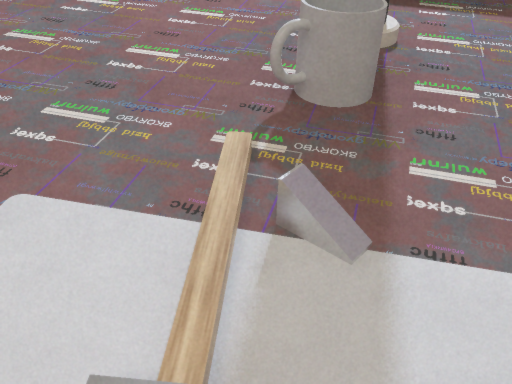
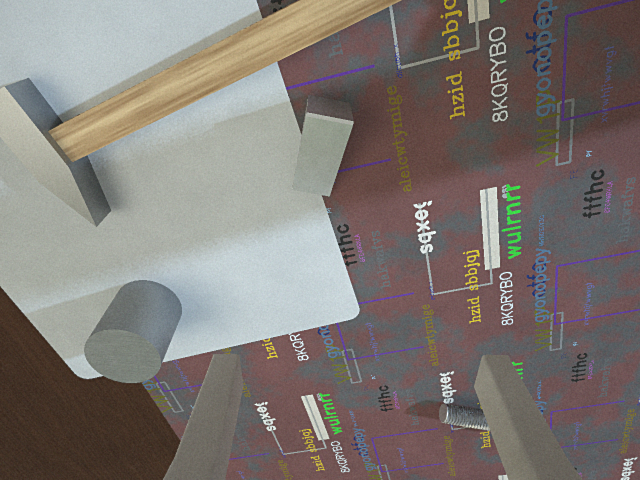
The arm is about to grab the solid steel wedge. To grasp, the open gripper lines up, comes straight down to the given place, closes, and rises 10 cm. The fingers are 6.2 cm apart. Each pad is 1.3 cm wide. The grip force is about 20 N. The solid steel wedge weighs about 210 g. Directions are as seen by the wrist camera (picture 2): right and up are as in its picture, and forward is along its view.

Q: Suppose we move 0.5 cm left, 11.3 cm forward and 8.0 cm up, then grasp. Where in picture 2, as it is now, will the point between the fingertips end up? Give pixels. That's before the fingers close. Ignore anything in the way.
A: [329, 151]

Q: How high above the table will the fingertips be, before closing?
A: 3.3 cm

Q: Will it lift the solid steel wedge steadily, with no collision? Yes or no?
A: No

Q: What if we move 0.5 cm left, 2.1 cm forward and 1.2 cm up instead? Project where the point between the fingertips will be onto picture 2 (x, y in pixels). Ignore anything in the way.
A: [338, 311]

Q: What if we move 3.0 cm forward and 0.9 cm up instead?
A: [351, 316]

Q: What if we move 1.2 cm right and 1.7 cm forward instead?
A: [393, 354]

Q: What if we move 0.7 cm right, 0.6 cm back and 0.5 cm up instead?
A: [389, 358]

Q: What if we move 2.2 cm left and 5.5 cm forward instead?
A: [290, 329]

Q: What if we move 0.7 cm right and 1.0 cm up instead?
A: [388, 332]

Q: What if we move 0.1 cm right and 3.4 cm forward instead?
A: [353, 341]
